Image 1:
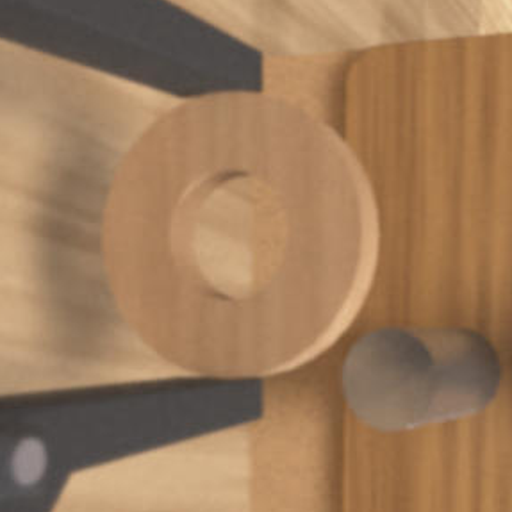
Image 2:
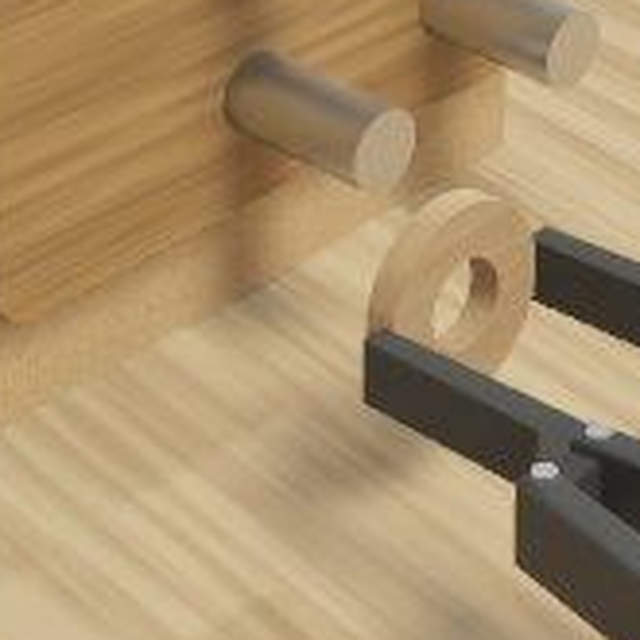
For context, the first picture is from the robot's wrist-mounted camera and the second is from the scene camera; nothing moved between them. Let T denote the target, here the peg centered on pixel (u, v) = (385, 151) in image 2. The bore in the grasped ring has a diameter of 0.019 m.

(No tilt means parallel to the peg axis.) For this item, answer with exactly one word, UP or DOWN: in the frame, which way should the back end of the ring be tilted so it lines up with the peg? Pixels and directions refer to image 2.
DOWN

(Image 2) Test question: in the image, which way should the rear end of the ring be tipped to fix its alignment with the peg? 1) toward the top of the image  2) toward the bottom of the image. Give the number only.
2

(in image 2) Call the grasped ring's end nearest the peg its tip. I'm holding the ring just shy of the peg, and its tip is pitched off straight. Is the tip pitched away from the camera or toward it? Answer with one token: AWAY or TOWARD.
AWAY

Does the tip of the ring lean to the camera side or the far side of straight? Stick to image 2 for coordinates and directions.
It leans to the far side, by 2°.

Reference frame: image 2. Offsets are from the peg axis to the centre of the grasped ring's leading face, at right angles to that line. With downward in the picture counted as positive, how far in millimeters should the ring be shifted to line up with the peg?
-21 mm

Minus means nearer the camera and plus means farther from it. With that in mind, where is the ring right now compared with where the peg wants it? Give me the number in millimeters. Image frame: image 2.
-13 mm

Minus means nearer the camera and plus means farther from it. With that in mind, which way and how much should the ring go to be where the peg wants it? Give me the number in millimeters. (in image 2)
+13 mm
